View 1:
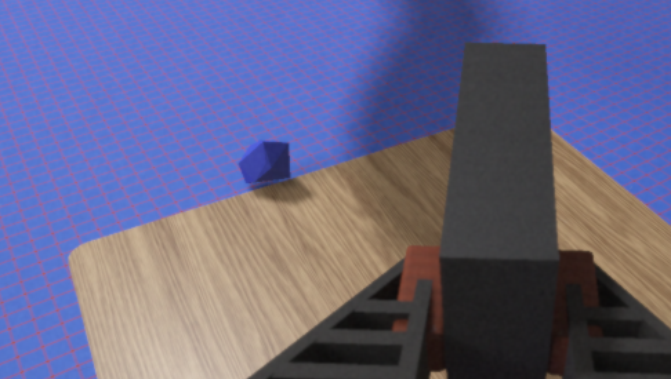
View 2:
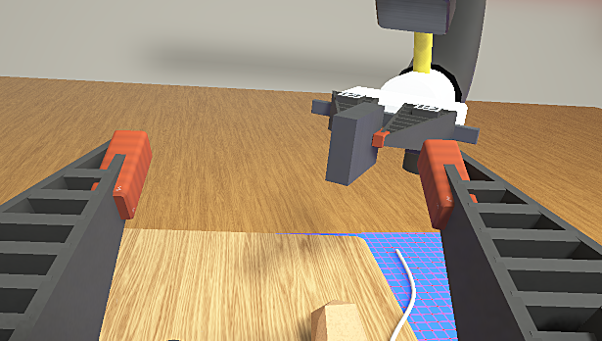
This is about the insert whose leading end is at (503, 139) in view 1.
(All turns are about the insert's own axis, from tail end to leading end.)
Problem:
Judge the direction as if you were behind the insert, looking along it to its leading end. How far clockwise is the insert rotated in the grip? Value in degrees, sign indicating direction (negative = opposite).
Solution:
0
